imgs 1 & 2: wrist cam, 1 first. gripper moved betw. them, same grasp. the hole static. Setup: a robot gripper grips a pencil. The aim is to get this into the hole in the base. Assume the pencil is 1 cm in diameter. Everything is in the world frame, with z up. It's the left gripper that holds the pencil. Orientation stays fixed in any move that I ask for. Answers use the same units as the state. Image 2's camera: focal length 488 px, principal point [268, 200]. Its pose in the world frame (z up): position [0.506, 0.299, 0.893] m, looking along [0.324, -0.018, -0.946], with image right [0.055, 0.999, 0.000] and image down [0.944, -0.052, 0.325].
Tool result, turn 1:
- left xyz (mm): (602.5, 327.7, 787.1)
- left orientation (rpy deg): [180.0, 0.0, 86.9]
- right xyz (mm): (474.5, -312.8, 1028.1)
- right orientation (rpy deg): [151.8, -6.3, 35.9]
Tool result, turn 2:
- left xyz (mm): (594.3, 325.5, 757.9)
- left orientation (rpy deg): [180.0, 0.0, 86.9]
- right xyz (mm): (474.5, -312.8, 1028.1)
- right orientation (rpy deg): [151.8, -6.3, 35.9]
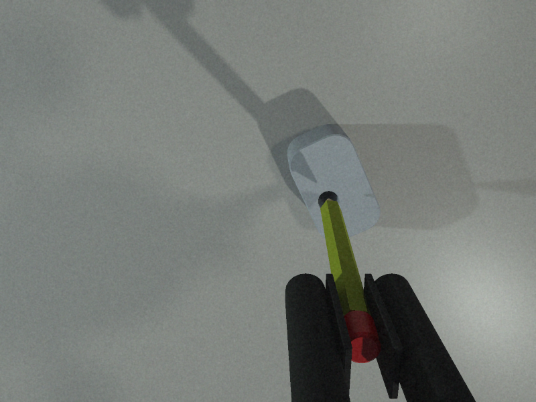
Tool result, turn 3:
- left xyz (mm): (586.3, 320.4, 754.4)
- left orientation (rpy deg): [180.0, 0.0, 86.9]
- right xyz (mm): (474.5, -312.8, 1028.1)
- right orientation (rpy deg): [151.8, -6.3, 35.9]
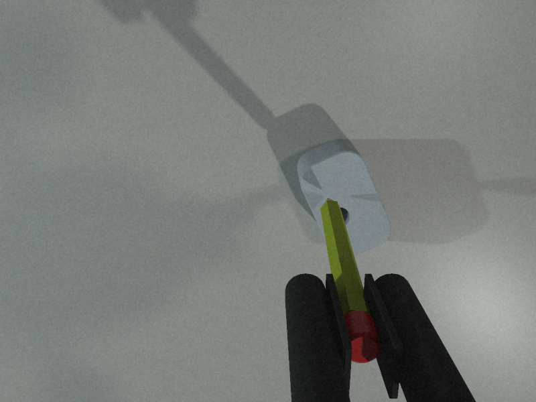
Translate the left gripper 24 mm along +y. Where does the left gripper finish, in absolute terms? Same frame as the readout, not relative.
(586.3, 344.4, 754.4)
